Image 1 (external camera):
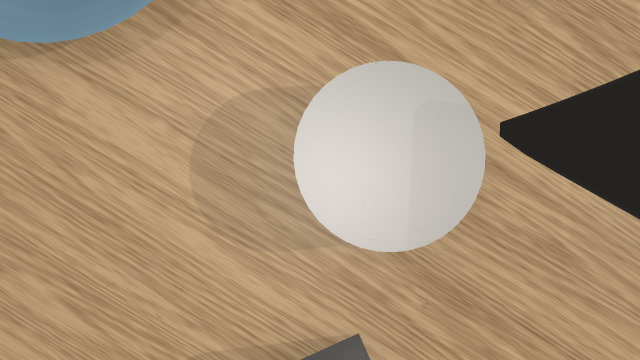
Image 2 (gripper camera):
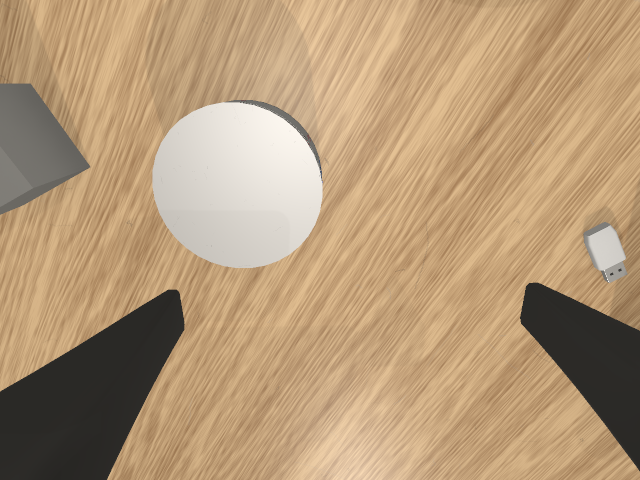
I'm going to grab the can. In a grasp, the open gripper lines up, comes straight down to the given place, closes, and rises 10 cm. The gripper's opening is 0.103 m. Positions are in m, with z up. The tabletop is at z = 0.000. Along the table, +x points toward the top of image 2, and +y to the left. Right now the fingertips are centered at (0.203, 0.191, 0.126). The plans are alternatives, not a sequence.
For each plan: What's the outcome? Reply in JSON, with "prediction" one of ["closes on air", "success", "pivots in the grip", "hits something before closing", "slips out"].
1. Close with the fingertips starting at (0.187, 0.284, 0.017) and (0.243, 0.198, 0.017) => {"prediction": "success"}
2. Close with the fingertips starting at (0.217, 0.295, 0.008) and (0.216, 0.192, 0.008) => {"prediction": "success"}
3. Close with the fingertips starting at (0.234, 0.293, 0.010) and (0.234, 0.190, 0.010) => {"prediction": "success"}
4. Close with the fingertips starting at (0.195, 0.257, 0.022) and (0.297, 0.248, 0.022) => {"prediction": "hits something before closing"}
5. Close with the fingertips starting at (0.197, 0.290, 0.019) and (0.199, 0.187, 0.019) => {"prediction": "success"}
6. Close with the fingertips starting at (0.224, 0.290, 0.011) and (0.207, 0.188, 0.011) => {"prediction": "success"}
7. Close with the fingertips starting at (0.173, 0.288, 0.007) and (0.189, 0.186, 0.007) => {"prediction": "slips out"}
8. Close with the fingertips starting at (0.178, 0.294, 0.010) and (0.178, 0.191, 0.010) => {"prediction": "slips out"}
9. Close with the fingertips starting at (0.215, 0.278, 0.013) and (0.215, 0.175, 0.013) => {"prediction": "hits something before closing"}
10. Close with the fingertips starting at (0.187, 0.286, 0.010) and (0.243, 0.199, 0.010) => {"prediction": "success"}
